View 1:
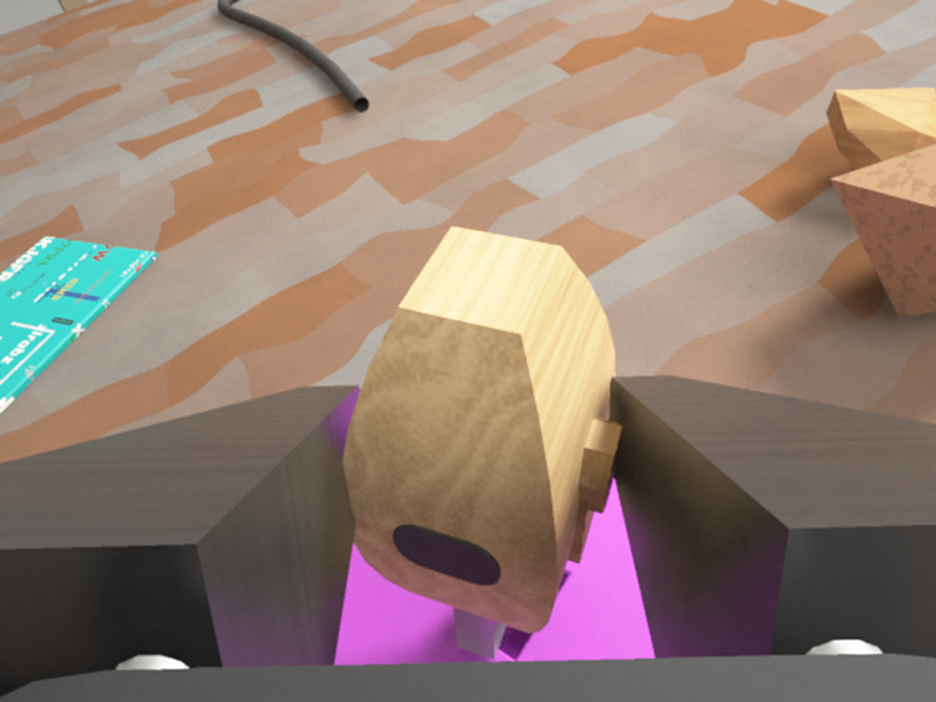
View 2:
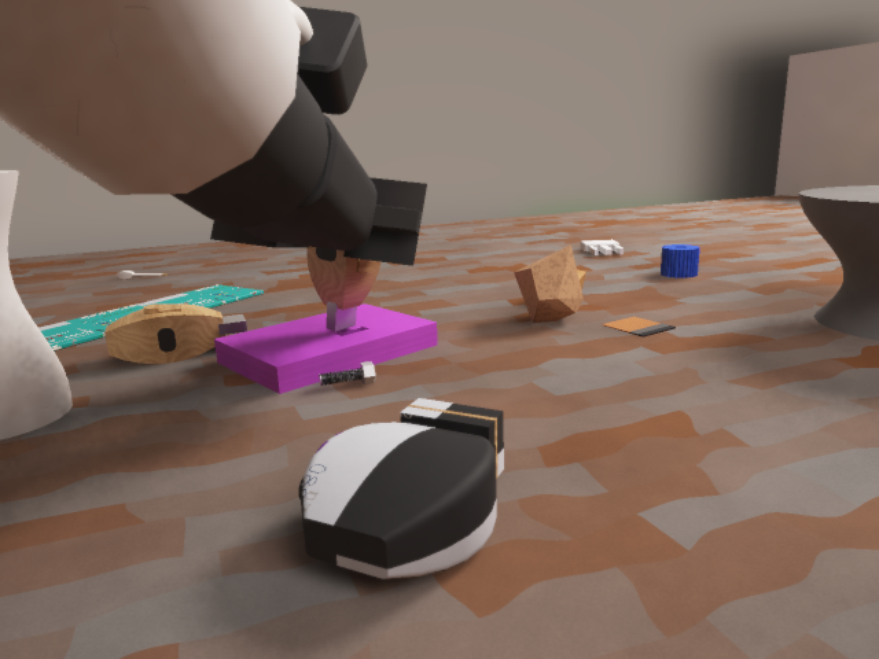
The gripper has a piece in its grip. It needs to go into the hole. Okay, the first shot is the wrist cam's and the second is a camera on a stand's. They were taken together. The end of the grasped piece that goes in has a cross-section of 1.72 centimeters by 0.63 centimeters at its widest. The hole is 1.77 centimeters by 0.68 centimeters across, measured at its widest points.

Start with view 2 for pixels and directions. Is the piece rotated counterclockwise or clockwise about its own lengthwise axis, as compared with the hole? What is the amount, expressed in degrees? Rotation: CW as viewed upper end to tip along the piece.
counterclockwise, 16 deg
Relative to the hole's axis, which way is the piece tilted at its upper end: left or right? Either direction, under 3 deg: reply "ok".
right
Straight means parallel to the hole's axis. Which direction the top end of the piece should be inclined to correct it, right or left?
It should be inclined to the left.
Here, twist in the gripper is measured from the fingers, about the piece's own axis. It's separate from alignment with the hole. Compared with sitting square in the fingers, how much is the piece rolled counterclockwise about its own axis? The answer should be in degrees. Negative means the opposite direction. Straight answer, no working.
-21
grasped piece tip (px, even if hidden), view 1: (493, 607)
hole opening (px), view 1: (526, 604)
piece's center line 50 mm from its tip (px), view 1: (487, 417)
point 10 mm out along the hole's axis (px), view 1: (519, 578)
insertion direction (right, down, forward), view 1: [0.17, 0.69, 0.70]
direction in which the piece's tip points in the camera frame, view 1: [0.04, 0.72, 0.69]
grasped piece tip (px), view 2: (341, 327)
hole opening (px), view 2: (351, 331)
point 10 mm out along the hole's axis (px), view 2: (350, 313)
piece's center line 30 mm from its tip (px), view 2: (344, 272)
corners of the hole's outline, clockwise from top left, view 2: (334, 333), (361, 326), (368, 328), (341, 335)
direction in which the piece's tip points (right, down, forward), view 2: [-0.10, 0.96, 0.28]
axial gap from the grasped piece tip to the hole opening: 2 mm
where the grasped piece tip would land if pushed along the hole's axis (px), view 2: (341, 331)
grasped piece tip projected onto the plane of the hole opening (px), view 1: (495, 613)
